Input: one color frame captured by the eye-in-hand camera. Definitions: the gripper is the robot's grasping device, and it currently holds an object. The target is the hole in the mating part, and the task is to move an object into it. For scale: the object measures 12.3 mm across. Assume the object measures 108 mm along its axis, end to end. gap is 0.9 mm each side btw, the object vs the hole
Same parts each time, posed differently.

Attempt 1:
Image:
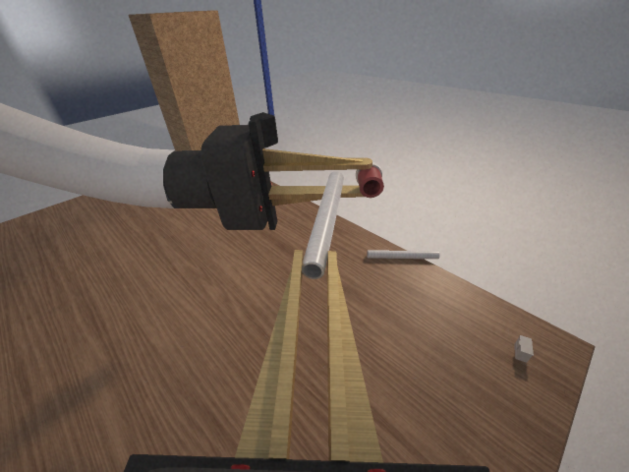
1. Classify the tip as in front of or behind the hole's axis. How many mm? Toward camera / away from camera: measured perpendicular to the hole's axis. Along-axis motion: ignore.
In front, 16.3 mm

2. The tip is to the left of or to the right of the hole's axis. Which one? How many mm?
Left, 27.0 mm
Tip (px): (336, 178)
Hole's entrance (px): (371, 187)
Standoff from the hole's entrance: 3.3 mm

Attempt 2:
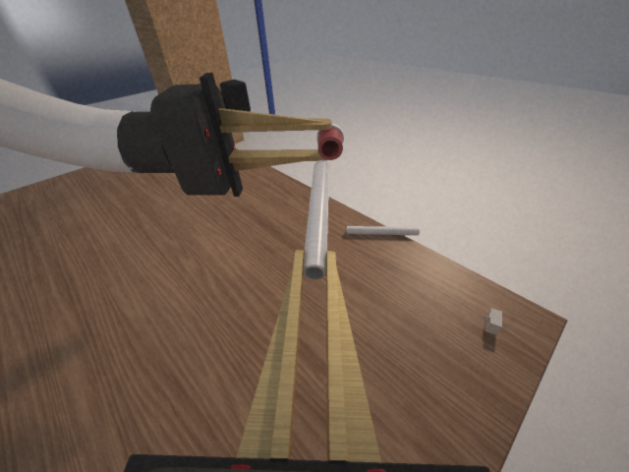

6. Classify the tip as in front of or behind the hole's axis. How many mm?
Behind, 8.2 mm

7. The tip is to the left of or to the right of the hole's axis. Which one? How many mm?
Left, 6.8 mm
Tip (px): (321, 167)
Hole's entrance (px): (330, 148)
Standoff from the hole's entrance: 15.1 mm

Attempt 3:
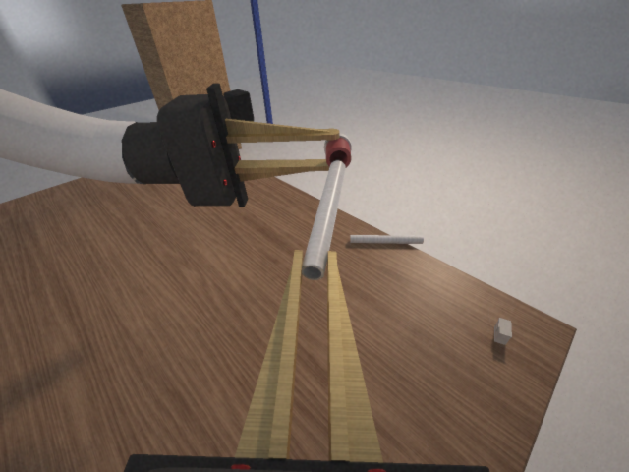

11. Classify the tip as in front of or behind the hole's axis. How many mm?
Behind, 3.3 mm

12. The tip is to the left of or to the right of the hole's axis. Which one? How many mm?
Left, 1.3 mm
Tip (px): (337, 168)
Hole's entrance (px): (338, 159)
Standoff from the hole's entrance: 8.4 mm

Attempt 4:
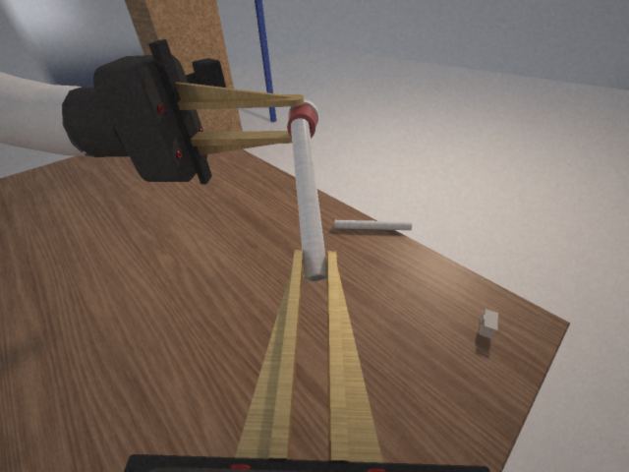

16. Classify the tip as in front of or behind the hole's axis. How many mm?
In front, 3.9 mm

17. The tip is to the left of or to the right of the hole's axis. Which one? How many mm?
Left, 1.3 mm
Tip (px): (299, 125)
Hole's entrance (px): (301, 128)
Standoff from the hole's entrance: 5.7 mm

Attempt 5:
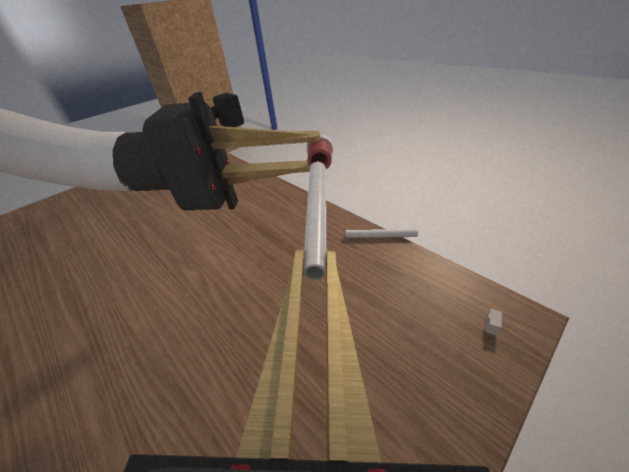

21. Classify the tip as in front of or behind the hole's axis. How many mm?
Behind, 1.0 mm

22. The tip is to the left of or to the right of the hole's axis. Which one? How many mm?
Left, 1.2 mm
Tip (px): (317, 169)
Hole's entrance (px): (319, 160)
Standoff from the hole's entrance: 12.1 mm

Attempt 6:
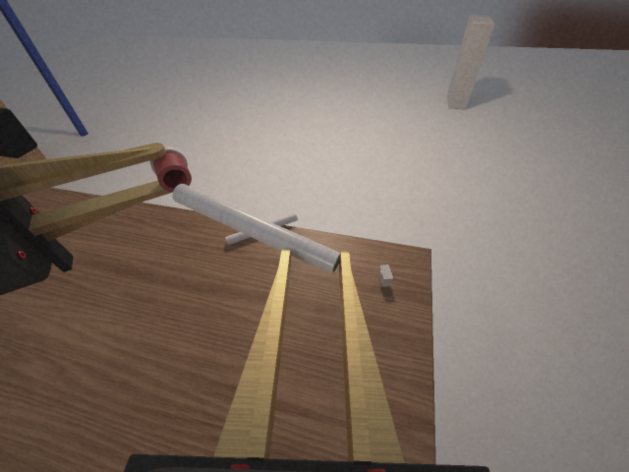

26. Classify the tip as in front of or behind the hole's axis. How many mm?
Behind, 1.9 mm
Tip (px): (180, 193)
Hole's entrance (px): (175, 179)
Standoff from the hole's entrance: 13.8 mm

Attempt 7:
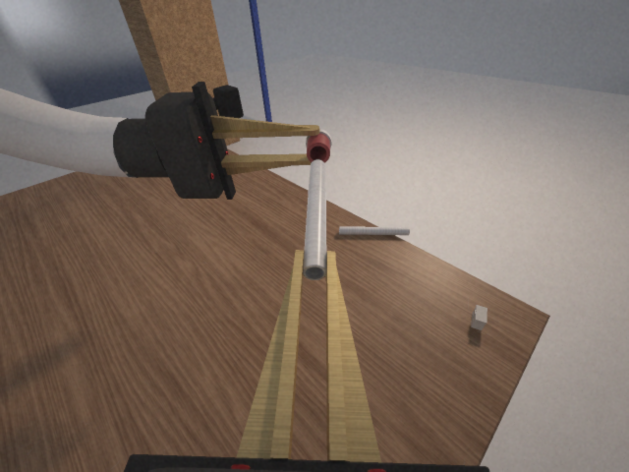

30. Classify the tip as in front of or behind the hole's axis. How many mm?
0.0 mm

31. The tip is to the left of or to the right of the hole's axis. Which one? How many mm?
0.0 mm
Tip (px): (317, 167)
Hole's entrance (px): (318, 153)
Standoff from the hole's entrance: 22.0 mm

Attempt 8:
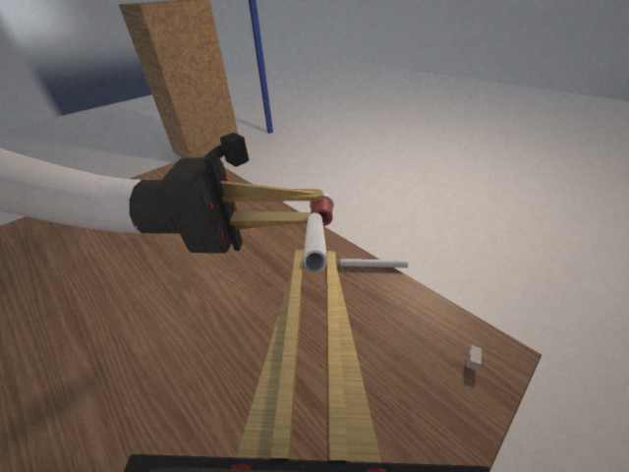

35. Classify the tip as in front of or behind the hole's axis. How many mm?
In front, 5.7 mm

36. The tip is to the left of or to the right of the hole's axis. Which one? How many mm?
Left, 5.7 mm
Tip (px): (315, 219)
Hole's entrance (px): (321, 218)
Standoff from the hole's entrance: 9.9 mm
